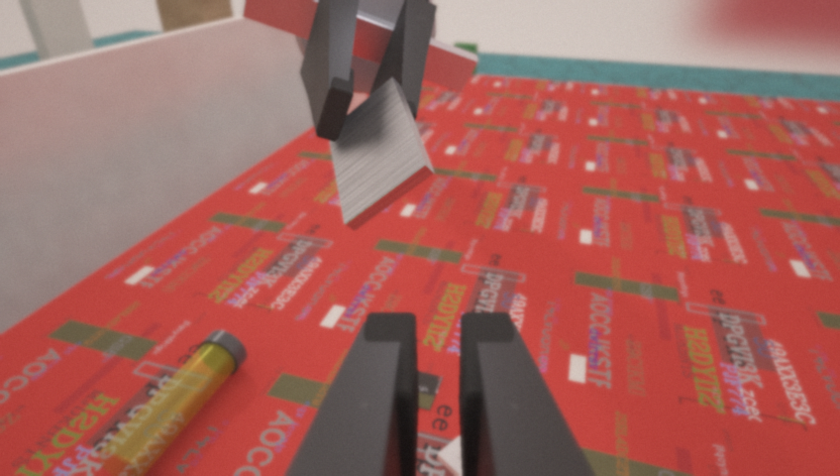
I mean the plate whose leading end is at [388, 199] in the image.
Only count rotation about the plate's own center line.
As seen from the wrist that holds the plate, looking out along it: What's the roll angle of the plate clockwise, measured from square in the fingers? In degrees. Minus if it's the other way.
-30.6
